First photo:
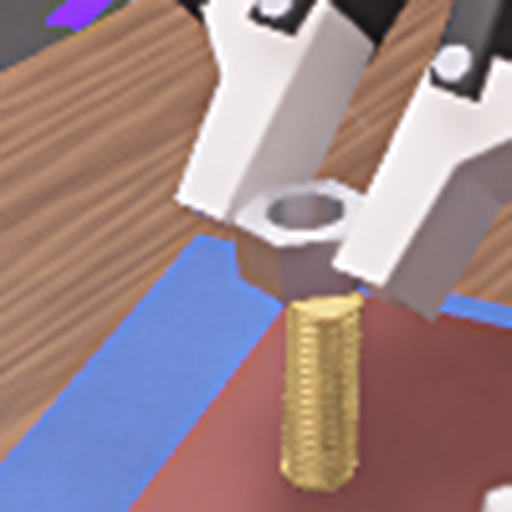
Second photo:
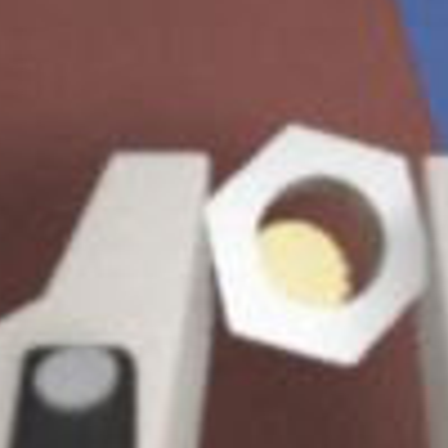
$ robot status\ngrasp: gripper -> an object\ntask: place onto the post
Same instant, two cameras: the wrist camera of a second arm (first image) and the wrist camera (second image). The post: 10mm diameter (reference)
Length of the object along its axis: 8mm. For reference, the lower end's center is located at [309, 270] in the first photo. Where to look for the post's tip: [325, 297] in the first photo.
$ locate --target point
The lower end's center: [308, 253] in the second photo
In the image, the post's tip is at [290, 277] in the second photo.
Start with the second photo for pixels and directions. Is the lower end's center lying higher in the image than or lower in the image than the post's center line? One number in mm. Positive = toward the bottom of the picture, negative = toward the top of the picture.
-1.5
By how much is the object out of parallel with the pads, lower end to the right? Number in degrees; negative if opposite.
-6.4
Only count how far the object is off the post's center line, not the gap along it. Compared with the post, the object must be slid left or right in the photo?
Left
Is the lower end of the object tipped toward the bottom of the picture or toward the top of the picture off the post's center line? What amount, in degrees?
0.0°
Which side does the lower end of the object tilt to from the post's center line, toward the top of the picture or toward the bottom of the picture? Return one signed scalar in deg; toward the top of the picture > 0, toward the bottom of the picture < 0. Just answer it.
0.0
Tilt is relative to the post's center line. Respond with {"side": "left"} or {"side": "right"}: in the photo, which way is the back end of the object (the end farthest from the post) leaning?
{"side": "right"}
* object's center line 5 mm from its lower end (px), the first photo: [307, 236]
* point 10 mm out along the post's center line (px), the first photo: [328, 231]
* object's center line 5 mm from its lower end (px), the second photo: [315, 246]
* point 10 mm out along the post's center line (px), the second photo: [288, 264]
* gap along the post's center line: 4.2 mm
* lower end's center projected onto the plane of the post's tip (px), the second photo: [309, 259]
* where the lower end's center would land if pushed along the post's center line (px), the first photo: [308, 298]
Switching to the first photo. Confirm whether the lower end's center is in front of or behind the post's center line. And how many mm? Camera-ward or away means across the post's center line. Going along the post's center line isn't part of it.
in front, 0.3 mm
